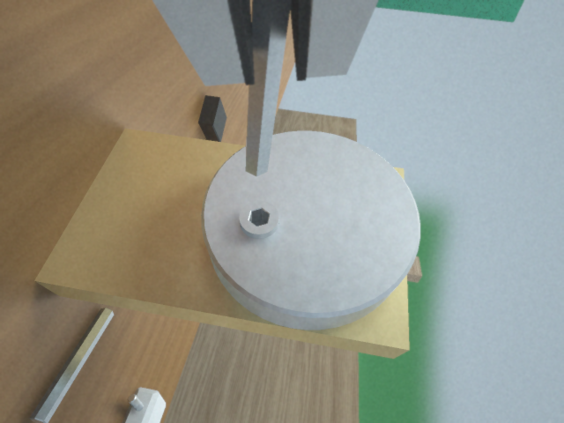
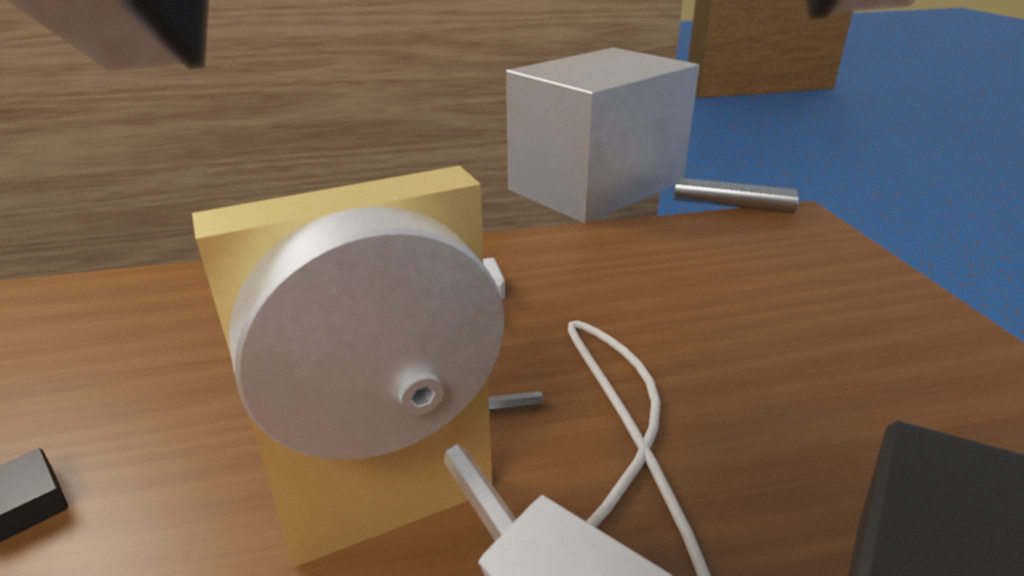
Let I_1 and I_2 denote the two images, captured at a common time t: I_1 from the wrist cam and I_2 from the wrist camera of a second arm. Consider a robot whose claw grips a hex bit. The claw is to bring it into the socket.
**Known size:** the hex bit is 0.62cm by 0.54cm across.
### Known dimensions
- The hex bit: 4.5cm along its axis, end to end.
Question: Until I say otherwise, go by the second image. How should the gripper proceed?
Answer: Swing the hex bit's rear end 4° to the left and 5° away from the viewer, pivoting on its tip. Twist it 13° clockwise, as seen from its rear end. Then push it straight in.
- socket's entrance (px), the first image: [259, 216]
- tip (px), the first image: [256, 167]
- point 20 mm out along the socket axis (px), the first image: [256, 176]
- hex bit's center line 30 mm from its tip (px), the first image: [265, 62]
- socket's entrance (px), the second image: [422, 396]
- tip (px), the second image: [454, 454]
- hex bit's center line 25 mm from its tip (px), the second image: [499, 521]
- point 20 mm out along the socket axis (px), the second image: [448, 444]
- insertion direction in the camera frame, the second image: [-0.43, -0.47, 0.77]
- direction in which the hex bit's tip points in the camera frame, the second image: [-0.47, -0.37, 0.81]
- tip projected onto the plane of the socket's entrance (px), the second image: [422, 396]
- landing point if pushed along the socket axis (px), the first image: [259, 216]
